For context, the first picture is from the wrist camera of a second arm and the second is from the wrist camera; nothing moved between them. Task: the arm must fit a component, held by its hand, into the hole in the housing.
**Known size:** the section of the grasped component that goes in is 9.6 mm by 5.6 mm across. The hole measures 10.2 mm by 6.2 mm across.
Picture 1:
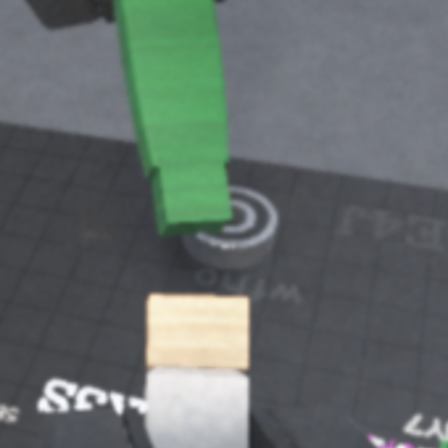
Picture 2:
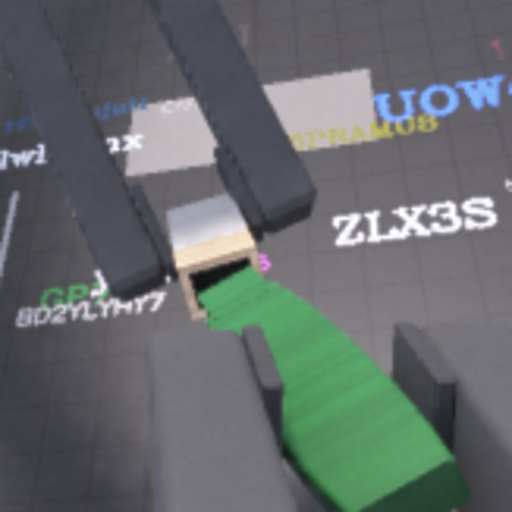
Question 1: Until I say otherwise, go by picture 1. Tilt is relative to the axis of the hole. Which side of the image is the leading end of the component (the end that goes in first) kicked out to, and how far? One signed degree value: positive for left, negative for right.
-8°
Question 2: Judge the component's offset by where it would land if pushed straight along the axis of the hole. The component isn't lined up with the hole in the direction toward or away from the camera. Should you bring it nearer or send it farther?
Farther
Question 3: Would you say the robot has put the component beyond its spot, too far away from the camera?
No
